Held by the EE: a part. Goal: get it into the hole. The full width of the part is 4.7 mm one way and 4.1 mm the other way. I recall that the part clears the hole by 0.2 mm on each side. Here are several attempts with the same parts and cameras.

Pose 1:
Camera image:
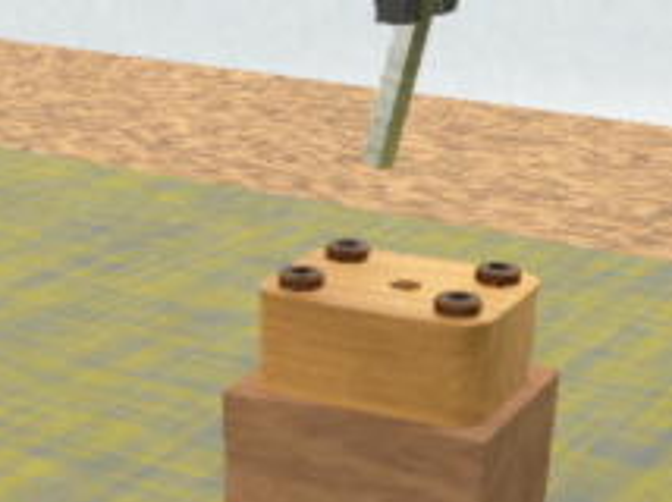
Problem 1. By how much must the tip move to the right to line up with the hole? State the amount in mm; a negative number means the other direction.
+4.7
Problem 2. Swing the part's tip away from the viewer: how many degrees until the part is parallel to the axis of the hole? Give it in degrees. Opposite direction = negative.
-6
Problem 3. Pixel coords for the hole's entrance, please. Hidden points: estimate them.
(406, 285)

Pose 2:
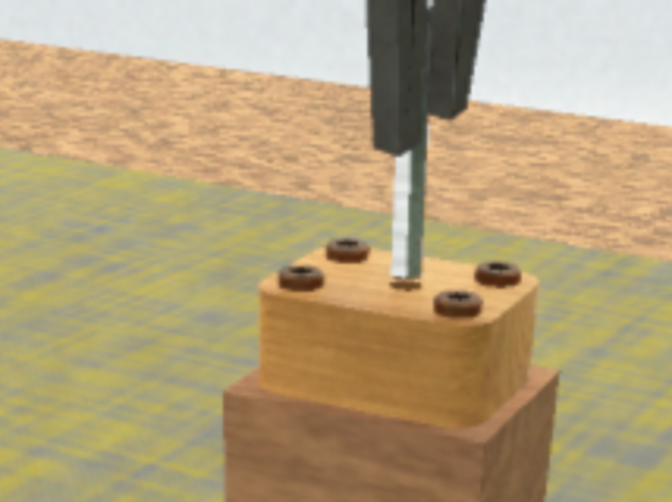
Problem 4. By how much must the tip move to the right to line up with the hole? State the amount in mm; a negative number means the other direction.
0.0
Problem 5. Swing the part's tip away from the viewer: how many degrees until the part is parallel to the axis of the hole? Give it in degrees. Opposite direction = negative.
+14
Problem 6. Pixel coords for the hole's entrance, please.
(406, 285)

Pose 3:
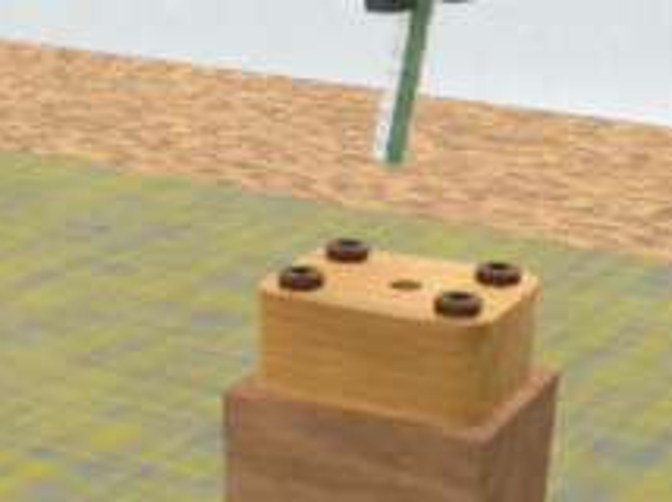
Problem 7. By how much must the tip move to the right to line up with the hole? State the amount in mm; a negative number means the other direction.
+3.3
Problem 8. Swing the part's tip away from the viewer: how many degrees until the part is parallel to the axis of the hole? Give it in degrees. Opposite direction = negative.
+4
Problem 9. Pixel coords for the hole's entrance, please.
(406, 285)

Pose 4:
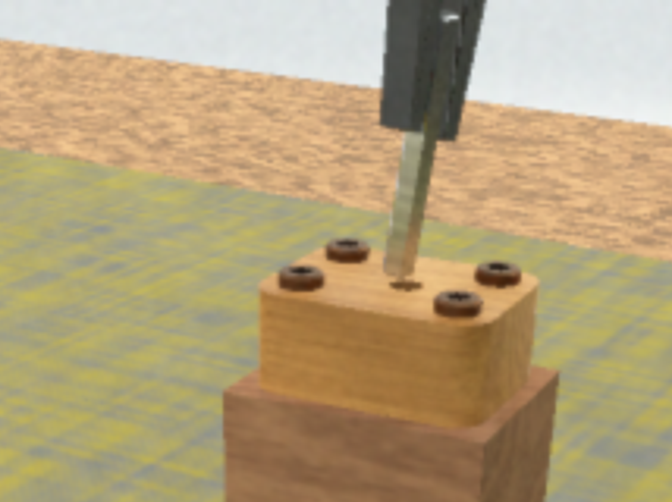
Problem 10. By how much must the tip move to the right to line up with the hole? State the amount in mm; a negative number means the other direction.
+1.3
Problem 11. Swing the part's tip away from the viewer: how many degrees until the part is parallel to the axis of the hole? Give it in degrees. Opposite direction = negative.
-4
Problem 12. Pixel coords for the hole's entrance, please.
(406, 285)

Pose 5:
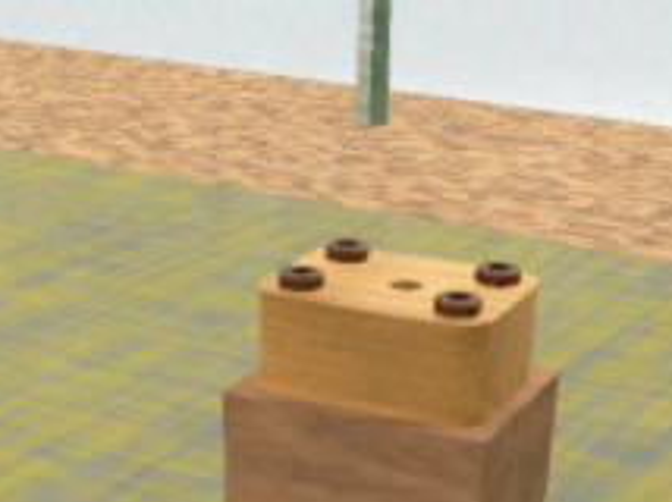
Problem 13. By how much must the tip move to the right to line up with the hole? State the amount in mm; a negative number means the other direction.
+5.6
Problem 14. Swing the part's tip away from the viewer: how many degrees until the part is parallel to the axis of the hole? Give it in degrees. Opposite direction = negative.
0
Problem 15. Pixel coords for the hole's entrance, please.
(406, 285)

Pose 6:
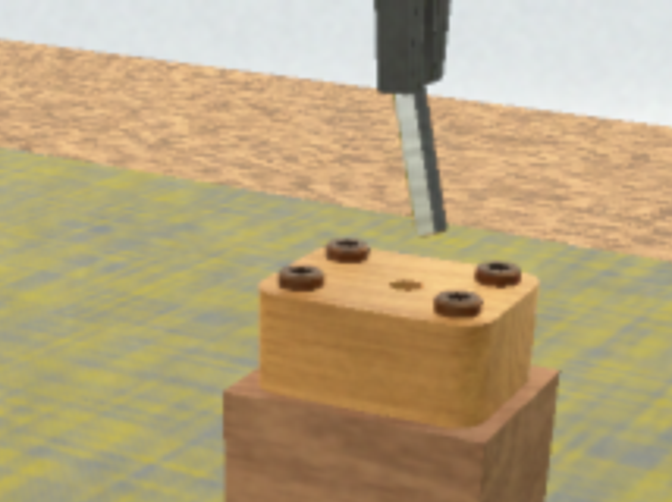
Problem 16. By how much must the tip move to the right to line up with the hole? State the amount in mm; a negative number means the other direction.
-3.0
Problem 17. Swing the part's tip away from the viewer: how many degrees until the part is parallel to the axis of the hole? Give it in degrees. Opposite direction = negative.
+6
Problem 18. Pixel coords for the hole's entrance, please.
(406, 285)

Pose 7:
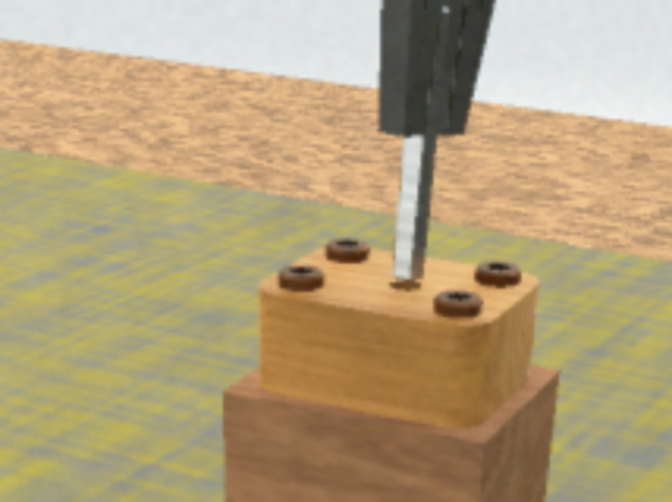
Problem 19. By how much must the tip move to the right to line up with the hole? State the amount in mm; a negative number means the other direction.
0.0
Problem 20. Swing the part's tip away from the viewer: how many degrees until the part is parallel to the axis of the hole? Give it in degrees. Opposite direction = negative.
+5
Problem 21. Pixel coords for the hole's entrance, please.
(406, 285)
